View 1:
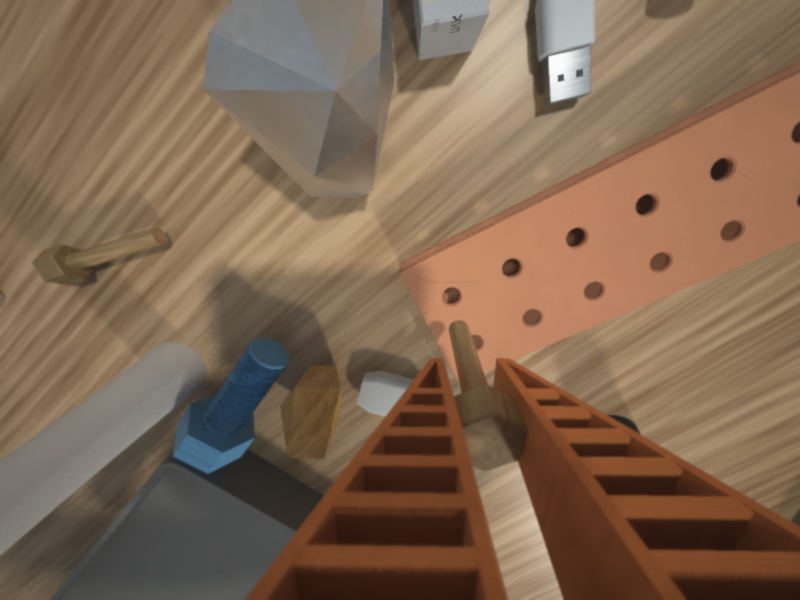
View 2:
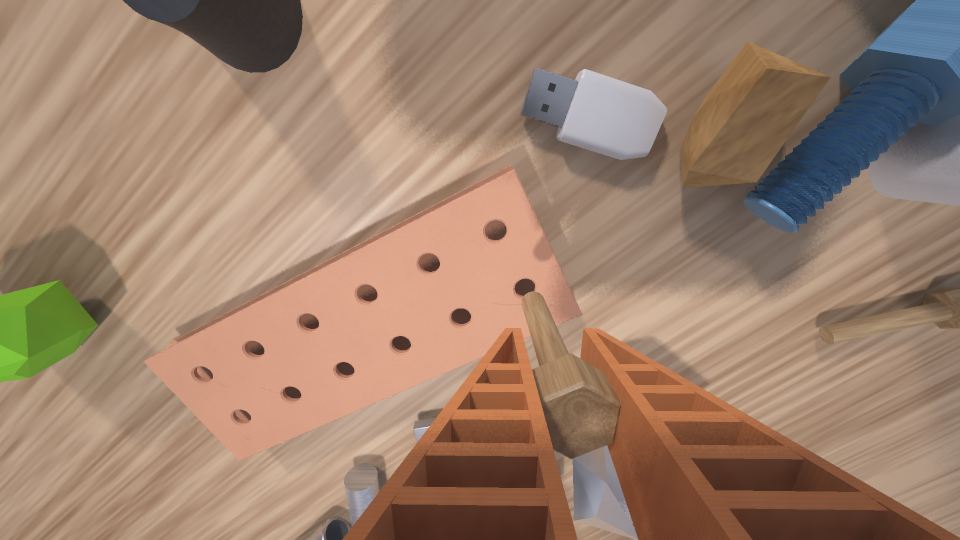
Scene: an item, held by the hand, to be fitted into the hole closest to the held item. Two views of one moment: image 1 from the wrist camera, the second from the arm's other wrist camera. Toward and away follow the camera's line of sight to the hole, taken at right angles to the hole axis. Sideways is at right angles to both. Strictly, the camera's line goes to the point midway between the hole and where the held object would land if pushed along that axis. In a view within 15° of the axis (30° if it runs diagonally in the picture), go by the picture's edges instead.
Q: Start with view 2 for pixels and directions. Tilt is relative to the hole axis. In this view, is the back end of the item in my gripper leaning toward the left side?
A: No
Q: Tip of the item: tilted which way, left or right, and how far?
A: 1.7° to the left
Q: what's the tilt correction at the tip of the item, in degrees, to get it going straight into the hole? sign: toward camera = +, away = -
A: +2.1°
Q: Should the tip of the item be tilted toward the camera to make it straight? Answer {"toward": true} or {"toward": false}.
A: {"toward": true}
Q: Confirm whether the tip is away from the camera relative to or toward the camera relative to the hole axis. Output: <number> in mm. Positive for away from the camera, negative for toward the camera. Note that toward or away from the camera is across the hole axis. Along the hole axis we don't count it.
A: -4.1
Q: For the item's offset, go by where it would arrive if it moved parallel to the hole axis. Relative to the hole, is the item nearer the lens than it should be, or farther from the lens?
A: Nearer
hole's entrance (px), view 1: (451, 296)
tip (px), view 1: (458, 329)
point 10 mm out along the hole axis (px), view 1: (455, 307)
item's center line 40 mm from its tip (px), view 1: (486, 431)
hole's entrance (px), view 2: (525, 289)
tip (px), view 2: (532, 302)
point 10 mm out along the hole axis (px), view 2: (529, 304)
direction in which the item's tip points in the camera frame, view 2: [0.00, -0.31, 0.95]
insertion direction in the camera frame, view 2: [0.02, -0.35, 0.94]
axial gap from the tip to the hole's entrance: 17.4 mm
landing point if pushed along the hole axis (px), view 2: (525, 276)
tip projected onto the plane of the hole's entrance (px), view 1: (451, 308)
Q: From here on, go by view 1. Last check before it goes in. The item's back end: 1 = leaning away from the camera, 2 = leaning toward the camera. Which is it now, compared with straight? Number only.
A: 1
